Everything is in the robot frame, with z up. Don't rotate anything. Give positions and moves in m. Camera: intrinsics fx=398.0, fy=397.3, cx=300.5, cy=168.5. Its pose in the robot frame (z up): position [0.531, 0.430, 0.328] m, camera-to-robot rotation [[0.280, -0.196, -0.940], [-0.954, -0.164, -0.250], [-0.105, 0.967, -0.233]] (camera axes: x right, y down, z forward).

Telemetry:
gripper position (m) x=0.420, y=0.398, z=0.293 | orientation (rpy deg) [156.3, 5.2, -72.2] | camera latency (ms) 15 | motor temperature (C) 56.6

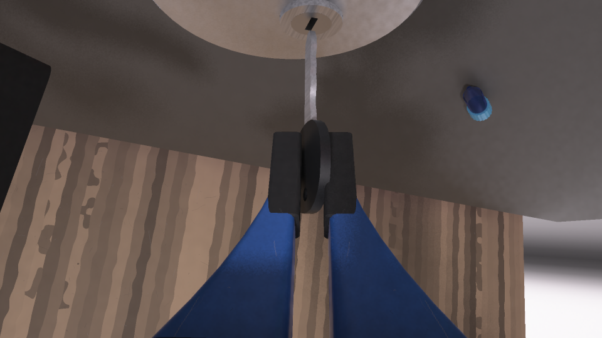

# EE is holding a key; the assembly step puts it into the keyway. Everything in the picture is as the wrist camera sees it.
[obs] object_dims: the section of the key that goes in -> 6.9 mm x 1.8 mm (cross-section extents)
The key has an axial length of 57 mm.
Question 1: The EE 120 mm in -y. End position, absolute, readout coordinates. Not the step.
x=0.420, y=0.278, z=0.293
